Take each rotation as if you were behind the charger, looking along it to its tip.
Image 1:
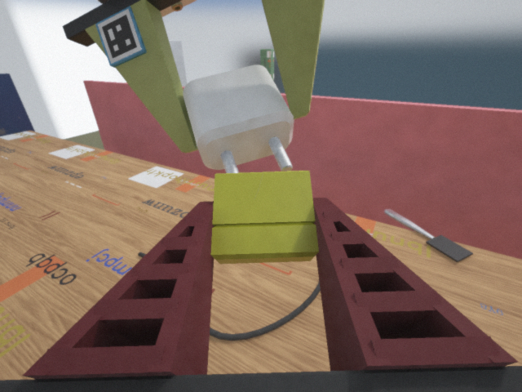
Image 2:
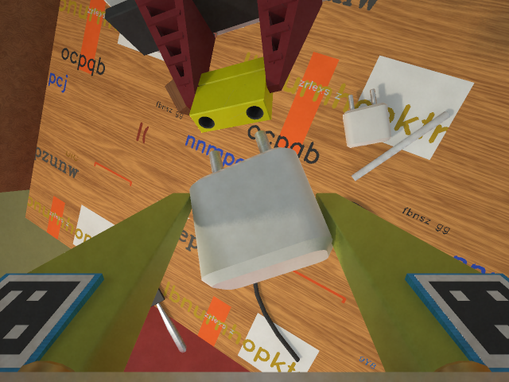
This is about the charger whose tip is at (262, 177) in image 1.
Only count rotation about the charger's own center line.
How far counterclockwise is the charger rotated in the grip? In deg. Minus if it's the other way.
18

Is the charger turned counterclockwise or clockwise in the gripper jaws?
Counterclockwise

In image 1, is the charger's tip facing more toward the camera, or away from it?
Toward
